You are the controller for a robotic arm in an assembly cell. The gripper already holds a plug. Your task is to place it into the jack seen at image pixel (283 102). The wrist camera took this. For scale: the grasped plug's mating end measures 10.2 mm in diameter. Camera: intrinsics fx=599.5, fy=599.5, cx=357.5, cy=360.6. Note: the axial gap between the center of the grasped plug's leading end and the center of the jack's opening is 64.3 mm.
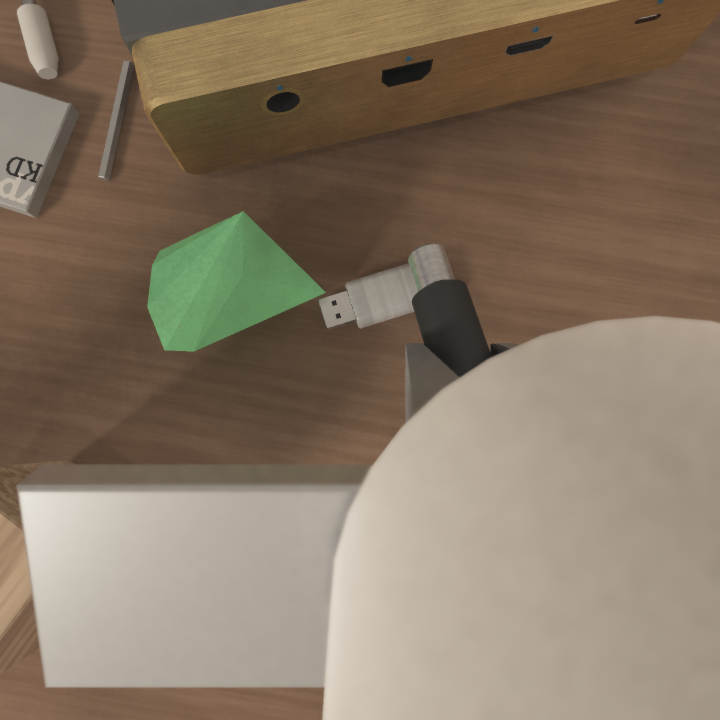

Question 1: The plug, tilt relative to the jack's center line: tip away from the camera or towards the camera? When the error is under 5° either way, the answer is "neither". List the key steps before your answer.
If it were straight, the plug would be seen about 75° from end-on
It's seen about 60° from end-on
Its tail end leans 75 - 60 = 15° towards the camera, so its tip points away from the camera
Final answer: Away
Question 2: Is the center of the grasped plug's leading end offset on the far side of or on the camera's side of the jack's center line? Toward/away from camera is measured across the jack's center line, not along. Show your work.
Tip at [424, 250], jack at [283, 102]
Gap along the axis ≈ 64.3 mm
Pushed straight in, it lands at [367, 37]
Its miss has a component of 38.4 px towards the camera
Scale that way ≈ 1.99 px/mm
Offset = 38.4 / 1.99 = 19.3 mm
Final answer: Camera's side
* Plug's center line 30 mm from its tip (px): [457, 349]
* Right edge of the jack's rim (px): [299, 97]
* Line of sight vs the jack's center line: 59°
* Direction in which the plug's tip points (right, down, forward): [-0.23, -0.90, 0.38]
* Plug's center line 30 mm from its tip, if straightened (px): [453, 357]
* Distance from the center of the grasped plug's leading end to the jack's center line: 35.2 mm
